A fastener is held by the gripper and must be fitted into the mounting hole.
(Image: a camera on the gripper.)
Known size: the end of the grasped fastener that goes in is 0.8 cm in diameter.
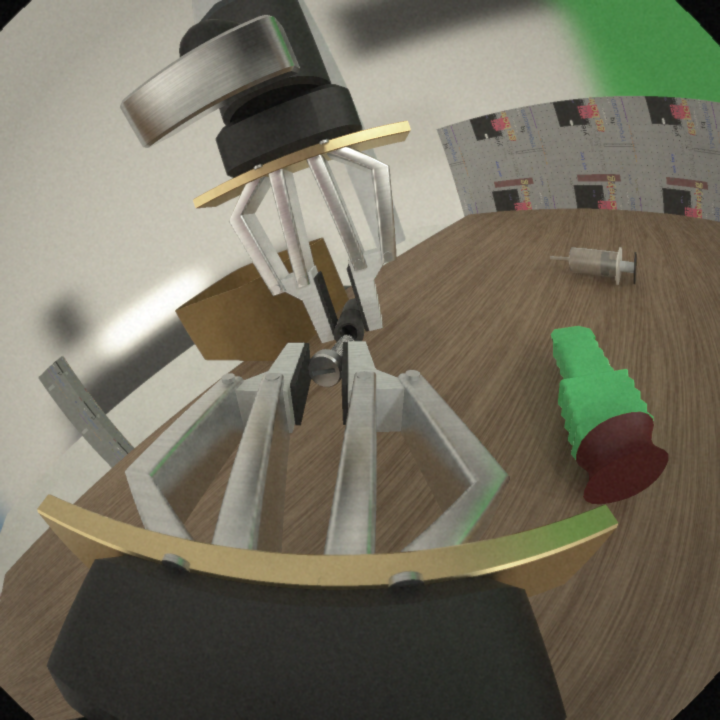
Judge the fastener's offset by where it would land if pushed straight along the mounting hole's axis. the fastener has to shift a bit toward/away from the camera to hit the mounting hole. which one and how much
toward, 1.7 mm
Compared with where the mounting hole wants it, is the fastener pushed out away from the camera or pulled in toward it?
Pushed out
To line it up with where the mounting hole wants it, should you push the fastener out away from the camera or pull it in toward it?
Pull in
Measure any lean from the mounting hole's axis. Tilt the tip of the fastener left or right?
Left
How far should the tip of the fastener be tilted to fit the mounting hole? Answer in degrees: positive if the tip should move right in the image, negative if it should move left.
-11°
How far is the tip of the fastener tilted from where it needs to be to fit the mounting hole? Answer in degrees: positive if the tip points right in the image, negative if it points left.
+11°
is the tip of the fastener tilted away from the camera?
no
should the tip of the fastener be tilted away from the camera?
yes
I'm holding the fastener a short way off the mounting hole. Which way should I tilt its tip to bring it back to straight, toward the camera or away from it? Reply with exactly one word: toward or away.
away
